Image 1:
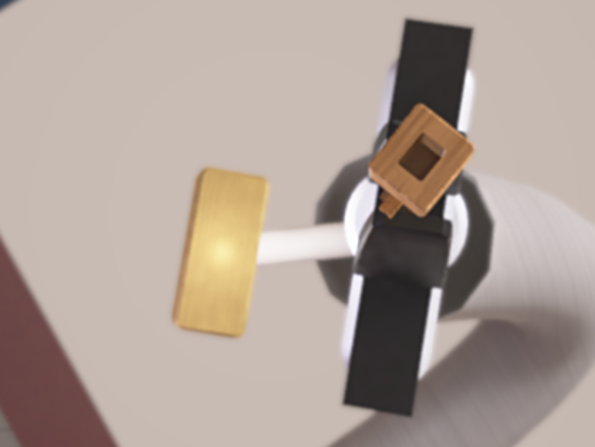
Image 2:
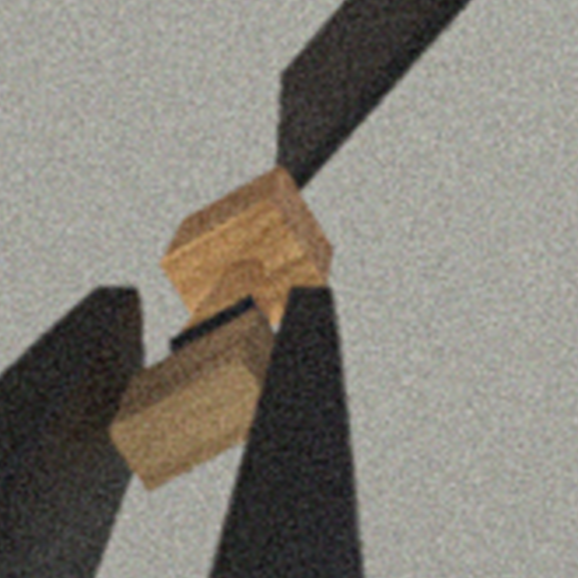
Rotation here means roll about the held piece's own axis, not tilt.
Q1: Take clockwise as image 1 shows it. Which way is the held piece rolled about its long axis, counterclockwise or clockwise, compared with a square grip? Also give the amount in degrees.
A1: 30 degrees clockwise
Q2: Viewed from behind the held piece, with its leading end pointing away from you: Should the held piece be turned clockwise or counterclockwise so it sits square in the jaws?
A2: Clockwise
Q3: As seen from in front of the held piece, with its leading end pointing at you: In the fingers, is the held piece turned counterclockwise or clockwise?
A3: Clockwise
